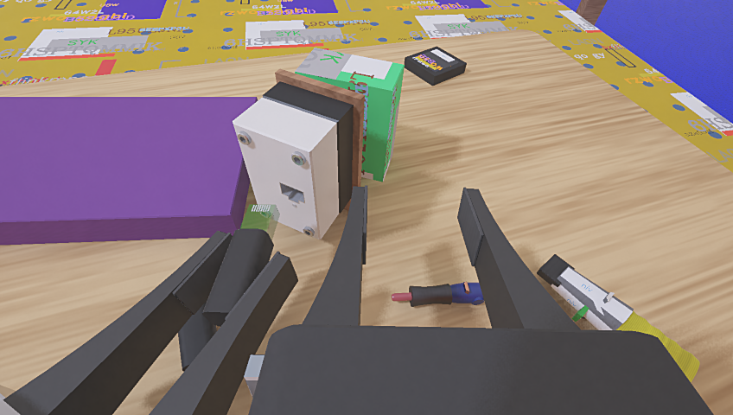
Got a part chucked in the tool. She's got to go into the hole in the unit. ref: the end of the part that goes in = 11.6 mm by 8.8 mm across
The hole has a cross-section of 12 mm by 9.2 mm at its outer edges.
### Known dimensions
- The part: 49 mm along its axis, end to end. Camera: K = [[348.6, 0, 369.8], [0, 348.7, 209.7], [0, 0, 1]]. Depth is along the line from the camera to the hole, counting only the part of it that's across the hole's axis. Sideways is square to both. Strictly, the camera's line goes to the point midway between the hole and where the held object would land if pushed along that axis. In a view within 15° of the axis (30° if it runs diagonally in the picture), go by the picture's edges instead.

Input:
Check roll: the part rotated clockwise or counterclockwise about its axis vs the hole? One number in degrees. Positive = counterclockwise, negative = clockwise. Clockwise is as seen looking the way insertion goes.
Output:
8
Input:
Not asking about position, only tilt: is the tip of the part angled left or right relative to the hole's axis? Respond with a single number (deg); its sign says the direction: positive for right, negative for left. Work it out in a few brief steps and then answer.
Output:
Tip at [264, 209]
30 mm back along its center line: [243, 270]
If it were straight, that would be at [216, 263]
The difference has a component of 25.2 px right
At about 2.73 px/mm, that's 25.2 / 2.73 = 9.2 mm
Its tail end leans asin(9.2 / 30) = 18° that way, so its tip points left
Answer: -18
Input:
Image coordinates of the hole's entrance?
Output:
[292, 192]
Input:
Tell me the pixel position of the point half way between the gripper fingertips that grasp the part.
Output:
[259, 253]
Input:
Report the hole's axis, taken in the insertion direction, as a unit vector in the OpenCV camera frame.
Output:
[0.43, -0.68, 0.60]
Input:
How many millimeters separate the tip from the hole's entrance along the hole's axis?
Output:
14.5 mm
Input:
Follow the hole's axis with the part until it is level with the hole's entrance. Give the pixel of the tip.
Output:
[284, 187]
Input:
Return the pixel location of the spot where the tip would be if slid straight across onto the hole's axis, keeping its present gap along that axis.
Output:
[273, 214]
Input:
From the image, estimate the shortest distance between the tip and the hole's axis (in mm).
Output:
4.3
